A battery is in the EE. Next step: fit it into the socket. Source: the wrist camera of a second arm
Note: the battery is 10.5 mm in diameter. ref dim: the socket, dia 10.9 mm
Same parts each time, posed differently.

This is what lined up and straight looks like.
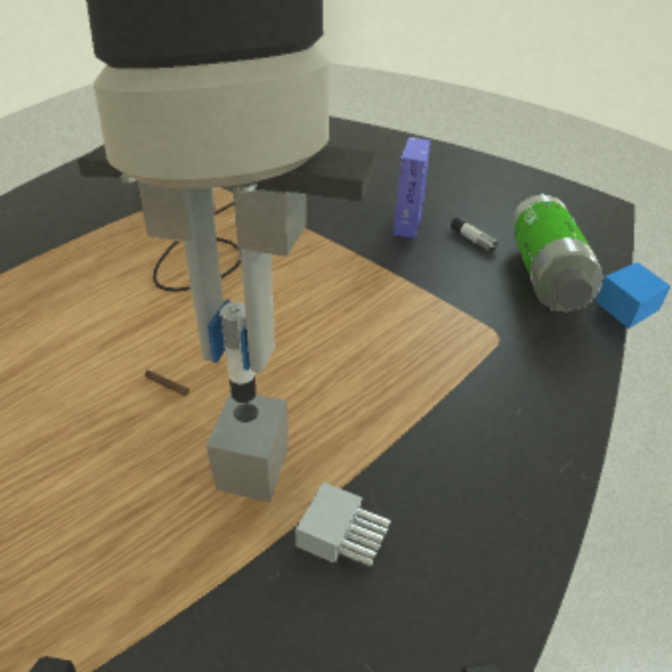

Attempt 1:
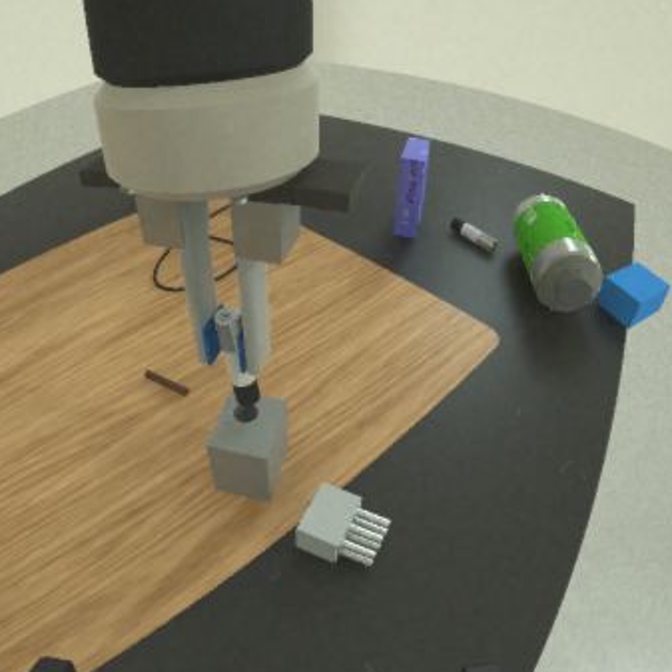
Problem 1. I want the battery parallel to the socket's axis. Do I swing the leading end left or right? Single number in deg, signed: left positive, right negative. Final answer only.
6
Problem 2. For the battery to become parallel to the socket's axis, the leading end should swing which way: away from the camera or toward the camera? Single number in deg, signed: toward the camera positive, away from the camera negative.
-3
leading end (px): [248, 397]
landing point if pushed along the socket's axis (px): [249, 408]
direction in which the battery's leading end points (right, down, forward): [0.16, 0.76, 0.63]

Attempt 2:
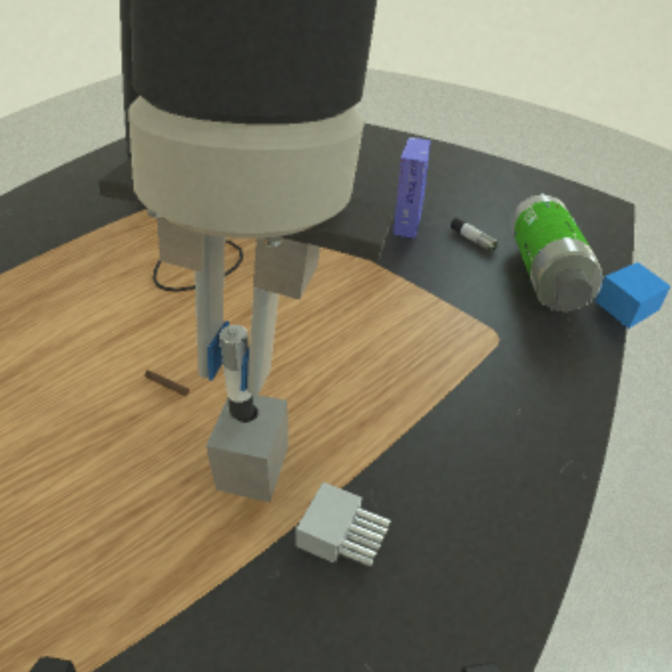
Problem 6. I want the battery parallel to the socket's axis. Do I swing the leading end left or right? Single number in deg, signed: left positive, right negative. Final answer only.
0
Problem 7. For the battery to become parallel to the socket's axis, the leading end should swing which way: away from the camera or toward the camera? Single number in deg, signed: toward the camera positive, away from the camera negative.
0
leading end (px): [241, 411]
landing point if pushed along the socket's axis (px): [241, 411]
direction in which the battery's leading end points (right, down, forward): [0.04, 0.74, 0.67]
